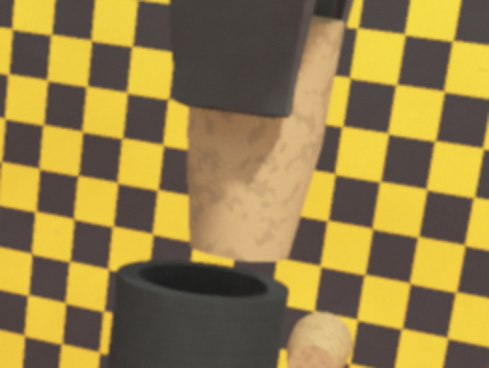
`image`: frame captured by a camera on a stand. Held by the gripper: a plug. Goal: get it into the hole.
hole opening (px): [203, 280]
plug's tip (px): [238, 249]
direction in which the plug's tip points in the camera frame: [-0.10, 0.93, 0.36]
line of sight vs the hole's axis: 78°
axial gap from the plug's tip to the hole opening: 7 mm
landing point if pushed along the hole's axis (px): [232, 293]

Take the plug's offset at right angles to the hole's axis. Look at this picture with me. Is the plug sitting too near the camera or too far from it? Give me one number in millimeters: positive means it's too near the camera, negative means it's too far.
+8 mm

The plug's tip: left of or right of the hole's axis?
right

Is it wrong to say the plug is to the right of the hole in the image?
No
